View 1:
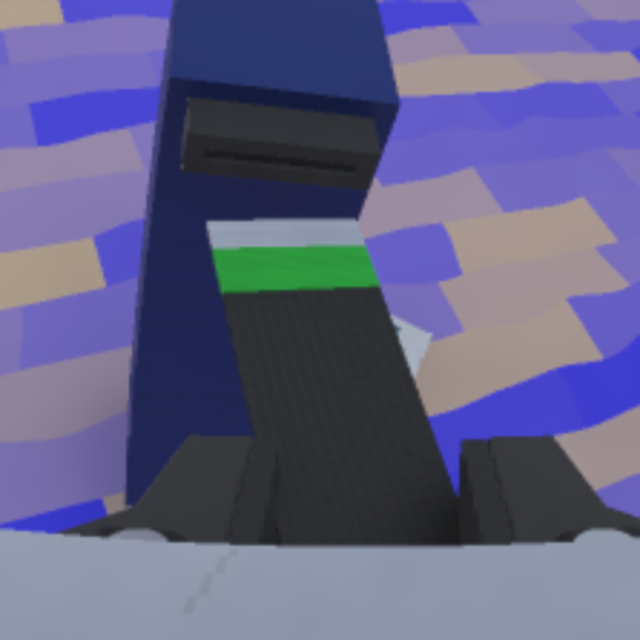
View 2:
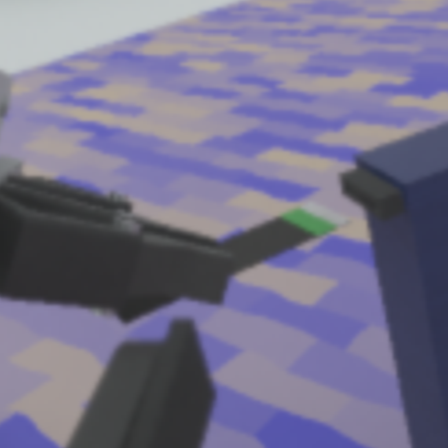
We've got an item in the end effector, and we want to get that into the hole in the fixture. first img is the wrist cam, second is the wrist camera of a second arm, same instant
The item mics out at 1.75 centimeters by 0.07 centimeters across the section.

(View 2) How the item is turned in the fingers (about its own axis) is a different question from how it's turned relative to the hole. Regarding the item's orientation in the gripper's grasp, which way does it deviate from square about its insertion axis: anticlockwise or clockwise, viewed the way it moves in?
Clockwise

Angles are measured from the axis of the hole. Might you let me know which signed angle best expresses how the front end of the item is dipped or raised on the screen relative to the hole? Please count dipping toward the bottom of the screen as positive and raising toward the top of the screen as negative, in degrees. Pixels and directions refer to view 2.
-2°

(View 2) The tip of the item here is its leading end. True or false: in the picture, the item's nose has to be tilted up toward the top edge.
False

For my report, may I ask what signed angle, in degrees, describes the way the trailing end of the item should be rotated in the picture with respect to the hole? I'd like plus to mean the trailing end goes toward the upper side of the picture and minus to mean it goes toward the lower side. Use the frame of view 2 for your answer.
+2°

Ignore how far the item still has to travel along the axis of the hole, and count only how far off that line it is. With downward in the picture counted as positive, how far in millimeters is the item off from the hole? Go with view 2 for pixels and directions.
+1 mm

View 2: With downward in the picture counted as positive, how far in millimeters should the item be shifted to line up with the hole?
-1 mm

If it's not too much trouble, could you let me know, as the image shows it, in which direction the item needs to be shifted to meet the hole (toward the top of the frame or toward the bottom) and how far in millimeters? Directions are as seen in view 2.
Toward the top of the frame, 1 mm

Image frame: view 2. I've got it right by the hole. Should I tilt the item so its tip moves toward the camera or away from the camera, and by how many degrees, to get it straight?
Tip toward the camera, 9°

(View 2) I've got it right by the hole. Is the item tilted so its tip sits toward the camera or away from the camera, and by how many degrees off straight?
Tip away from the camera, 9°
